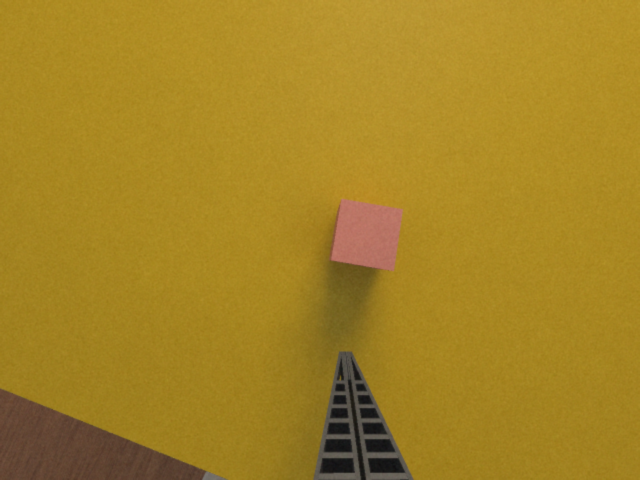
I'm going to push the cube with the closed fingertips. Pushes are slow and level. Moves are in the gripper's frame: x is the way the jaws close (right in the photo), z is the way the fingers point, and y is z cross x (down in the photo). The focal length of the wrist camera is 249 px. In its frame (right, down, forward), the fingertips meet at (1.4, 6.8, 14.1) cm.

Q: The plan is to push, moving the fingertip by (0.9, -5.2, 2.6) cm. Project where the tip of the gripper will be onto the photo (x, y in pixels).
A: (358, 257)

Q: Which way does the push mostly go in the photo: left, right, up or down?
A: up

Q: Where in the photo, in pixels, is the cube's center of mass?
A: (362, 237)

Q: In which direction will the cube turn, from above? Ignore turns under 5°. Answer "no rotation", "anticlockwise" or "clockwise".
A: no rotation
